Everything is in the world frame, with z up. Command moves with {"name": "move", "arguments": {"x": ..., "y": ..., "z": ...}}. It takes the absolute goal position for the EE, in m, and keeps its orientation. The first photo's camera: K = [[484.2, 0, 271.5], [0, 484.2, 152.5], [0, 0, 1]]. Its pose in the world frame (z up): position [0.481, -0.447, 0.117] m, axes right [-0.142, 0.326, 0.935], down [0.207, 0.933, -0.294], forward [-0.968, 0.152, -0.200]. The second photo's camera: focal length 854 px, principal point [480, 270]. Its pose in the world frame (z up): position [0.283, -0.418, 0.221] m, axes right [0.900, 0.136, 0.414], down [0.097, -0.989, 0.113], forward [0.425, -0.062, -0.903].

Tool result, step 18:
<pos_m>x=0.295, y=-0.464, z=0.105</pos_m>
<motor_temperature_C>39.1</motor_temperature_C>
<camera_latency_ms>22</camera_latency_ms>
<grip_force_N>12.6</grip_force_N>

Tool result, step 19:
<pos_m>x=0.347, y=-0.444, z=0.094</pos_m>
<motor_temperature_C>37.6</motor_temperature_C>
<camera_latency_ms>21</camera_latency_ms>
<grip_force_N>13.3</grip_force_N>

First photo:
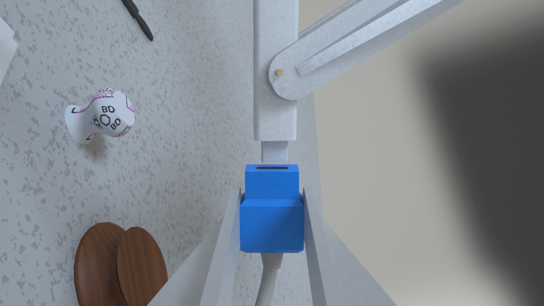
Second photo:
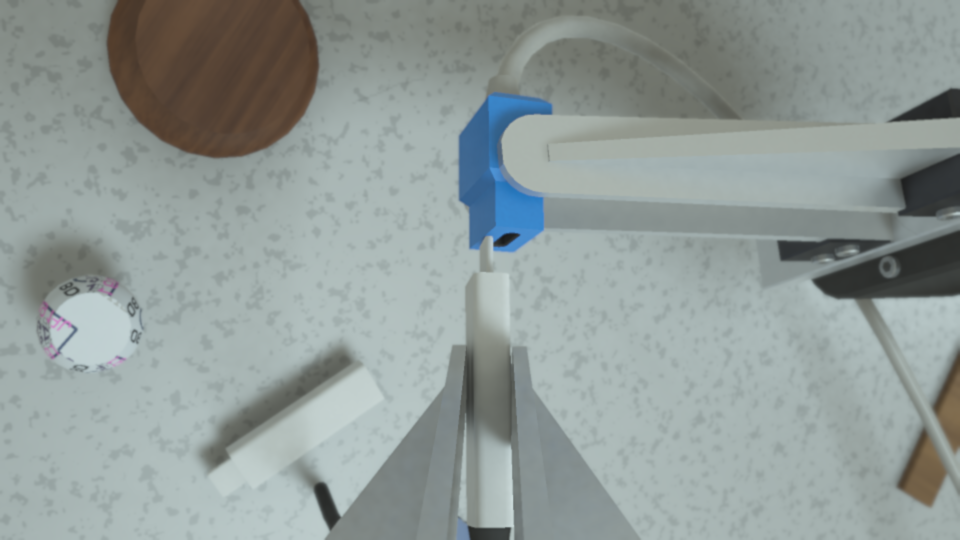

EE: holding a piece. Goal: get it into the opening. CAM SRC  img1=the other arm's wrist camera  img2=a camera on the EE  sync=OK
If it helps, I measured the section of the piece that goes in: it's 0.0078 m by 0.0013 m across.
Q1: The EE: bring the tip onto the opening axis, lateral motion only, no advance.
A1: {"name": "move", "arguments": {"x": 0.351, "y": -0.444, "z": 0.094}}

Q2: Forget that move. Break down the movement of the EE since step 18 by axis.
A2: x=0.052, y=0.020, z=-0.011

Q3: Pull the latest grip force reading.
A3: 13.3 N
